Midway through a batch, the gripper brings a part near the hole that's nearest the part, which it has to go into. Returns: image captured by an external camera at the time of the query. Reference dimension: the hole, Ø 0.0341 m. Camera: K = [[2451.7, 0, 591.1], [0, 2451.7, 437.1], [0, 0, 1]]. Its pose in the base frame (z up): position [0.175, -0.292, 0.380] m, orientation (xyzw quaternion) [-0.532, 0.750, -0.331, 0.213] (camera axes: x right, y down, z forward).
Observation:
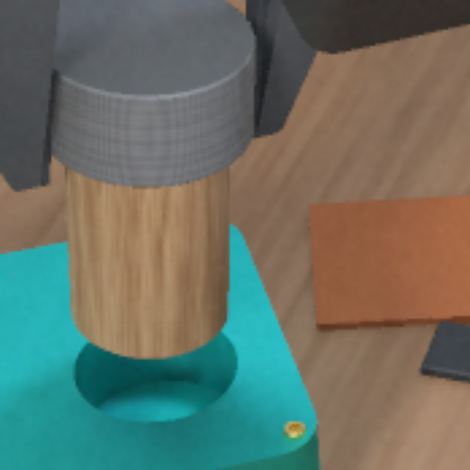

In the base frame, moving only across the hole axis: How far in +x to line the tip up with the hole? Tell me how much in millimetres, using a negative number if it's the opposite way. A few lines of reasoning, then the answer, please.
Move right ≈ -0.1 mm, along [-0.14, -0.99, 0.00]
Move away from the camera ≈ 0.8 mm, along [0.99, -0.14, 0.00]
x: -0.1 × -0.14 + 0.8 × 0.99 = 0.8 mm
So: 0.8

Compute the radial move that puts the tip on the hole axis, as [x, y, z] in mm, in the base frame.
[0.8, 0.0, 0.0]

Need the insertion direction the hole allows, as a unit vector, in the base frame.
[0.00, 0.00, -1.00]

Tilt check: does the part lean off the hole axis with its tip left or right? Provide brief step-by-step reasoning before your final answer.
Tip at (150, 316)
50 mm back along its center line: (146, 113)
If it were straight, that would be at (126, 118)
The difference has a component of 20.3 px right
At about 5.29 px/mm, that's 20.3 / 5.29 = 3.8 mm
Its top leans asin(3.8 / 50) = 4° that way, so its tip points left
So: Left
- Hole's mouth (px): (156, 366)
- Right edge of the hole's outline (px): (237, 357)
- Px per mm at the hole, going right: 4.8
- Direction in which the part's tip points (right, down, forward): [-0.10, 0.75, 0.66]
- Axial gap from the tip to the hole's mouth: 14.6 mm
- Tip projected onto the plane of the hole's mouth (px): (156, 369)
